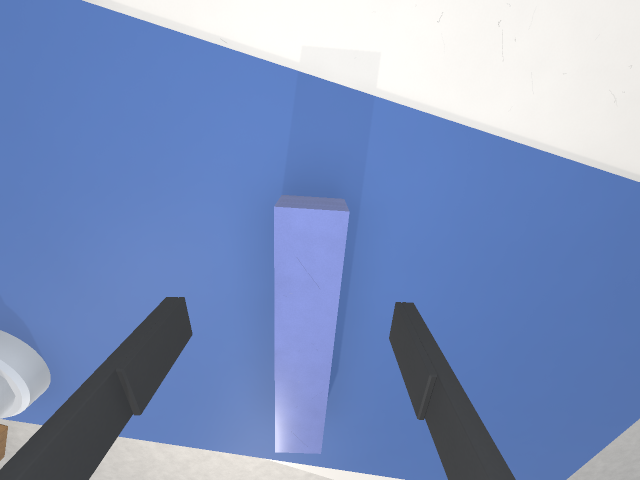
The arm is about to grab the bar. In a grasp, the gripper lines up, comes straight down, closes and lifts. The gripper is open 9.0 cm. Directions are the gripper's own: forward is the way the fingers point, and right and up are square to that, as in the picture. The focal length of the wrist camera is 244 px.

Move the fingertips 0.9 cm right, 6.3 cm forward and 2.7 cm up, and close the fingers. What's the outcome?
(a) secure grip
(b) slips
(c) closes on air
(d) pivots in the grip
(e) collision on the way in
a
